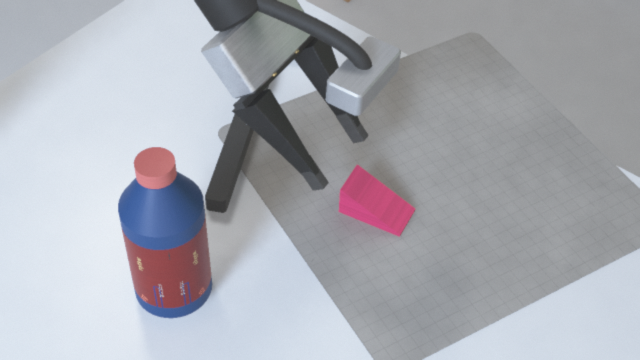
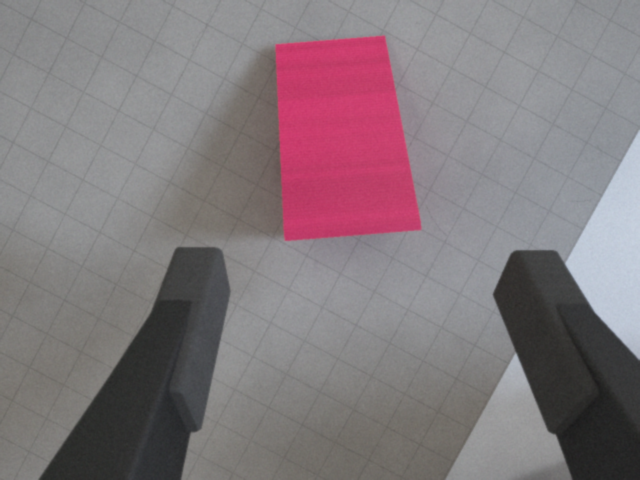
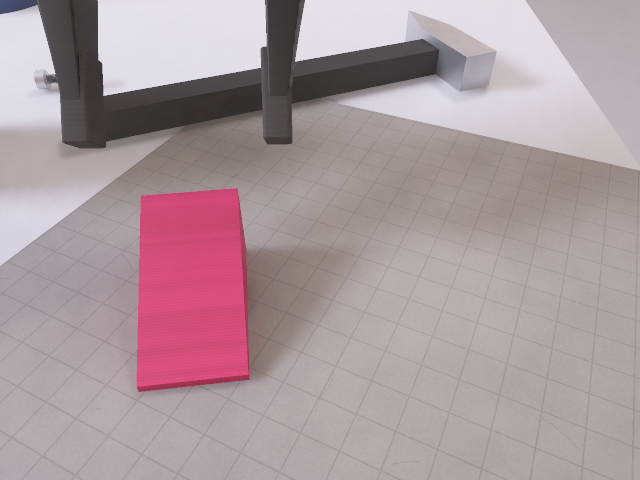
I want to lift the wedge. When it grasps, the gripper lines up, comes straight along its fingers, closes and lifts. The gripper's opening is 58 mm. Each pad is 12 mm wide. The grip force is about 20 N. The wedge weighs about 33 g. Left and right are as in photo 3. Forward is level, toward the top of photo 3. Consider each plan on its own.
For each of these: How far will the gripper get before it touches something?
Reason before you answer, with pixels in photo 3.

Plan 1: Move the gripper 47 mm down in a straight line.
Path of the gripper's tip: (182, 143) to (203, 242)
Height above the table: 46 mm to -1 mm
After 43 mm, a finger hits the table at (277, 231).
Answer: About 43 mm

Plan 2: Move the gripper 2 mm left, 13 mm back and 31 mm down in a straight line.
Path of the gripper's tip: (182, 143) to (185, 233)
Height above the table: 46 mm to 16 mm
Nothing is in the way.
Answer: All the way

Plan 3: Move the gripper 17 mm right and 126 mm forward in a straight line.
Path of the gripper's tip: (182, 143) to (261, 18)
Height above the table: 46 mm to 46 mm
Nothing is in the way.
Answer: All the way

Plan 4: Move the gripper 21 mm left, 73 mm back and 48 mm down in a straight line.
Path of the gripper's tip: (182, 143) to (94, 403)
Height above the table: 46 mm to -2 mm
After 36 mm, a finger hits the wedge at (240, 235).
Answer: About 36 mm

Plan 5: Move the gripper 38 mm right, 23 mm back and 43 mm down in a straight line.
Path of the gripper's tip: (182, 143) to (291, 275)
Height above the table: 46 mm to 3 mm
After 24 mm, a finger hits the wedge at (142, 196).
Answer: About 24 mm
